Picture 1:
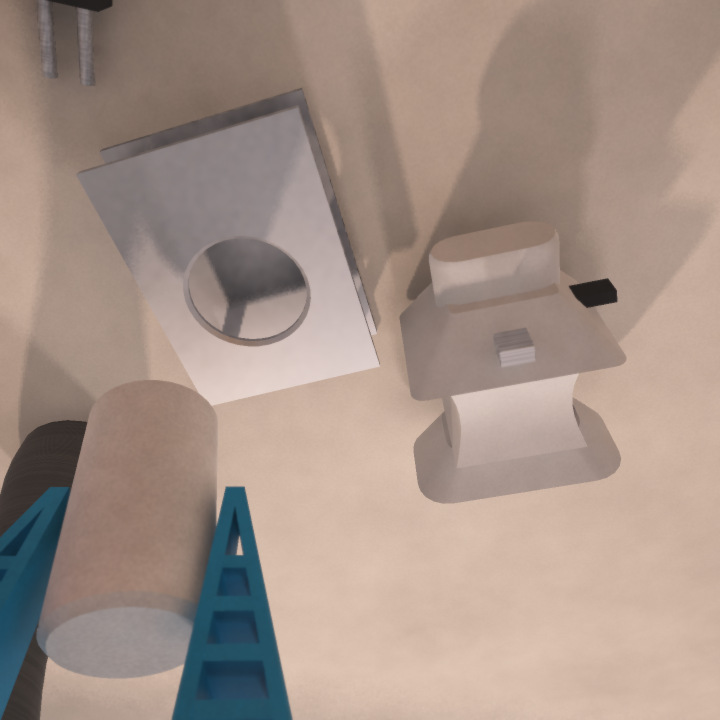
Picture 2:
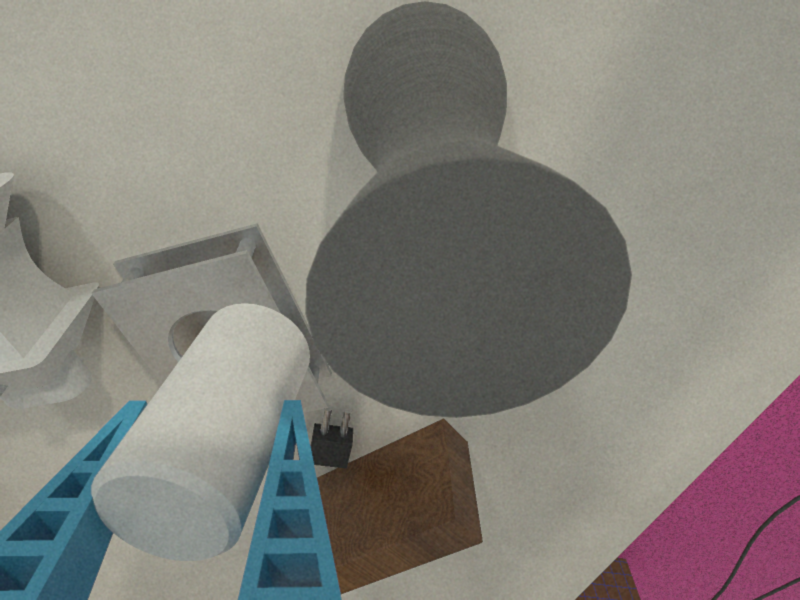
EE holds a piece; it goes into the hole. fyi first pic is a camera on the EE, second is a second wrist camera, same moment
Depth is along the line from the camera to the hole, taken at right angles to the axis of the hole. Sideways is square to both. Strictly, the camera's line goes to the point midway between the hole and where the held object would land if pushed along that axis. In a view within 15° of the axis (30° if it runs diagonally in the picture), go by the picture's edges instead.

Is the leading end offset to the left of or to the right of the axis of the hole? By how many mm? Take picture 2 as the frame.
11.3 mm right
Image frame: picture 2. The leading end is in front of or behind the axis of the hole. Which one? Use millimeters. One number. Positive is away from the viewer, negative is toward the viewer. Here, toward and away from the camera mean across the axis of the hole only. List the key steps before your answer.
Picture 2: leading end at (259, 344), hole at (217, 347)
Picture 1: leading end at (155, 420), hole at (247, 294)
Let g be the gap along the axis, d the offset away from picture 2's camera, and s the offset to the right in picture 2
s ≈ 11.3 mm
In picture 2 it looks -4.1 mm out along the axis: 0.71 g + 0.7 d - 0.03 s = -4.1
In picture 1 it looks 34.8 mm out along the axis: 0.52 g - 0.85 d - 0.08 s = 34.8
Solving: g = 22.5 mm, d = -28.2 mm
=> -28.2
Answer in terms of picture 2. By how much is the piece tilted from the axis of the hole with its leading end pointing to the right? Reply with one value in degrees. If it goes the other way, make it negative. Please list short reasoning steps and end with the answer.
Leading end at (259, 344)
50 mm back along its center line: (173, 501)
If it were straight, that would be at (211, 513)
The difference has a component of 40.7 px to the left
At about 5.23 px/mm, that's 40.7 / 5.23 = 7.8 mm
Its back end leans asin(7.8 / 50) = 9° that way, so its leading end points to the right
=> +9
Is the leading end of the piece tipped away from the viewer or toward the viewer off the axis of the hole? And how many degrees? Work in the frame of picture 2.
1 degree away
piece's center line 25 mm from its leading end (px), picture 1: (145, 505)
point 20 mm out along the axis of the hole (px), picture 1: (236, 339)
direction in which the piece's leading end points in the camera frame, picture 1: [-0.16, -0.65, 0.75]
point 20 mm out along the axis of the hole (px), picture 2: (200, 392)
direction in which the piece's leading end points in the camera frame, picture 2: [0.12, -0.53, 0.84]
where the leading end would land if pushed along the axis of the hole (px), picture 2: (273, 295)
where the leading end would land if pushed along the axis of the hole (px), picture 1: (176, 364)
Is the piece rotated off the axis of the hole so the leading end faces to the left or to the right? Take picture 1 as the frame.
left
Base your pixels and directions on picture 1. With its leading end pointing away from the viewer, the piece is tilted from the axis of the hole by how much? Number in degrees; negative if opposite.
-1
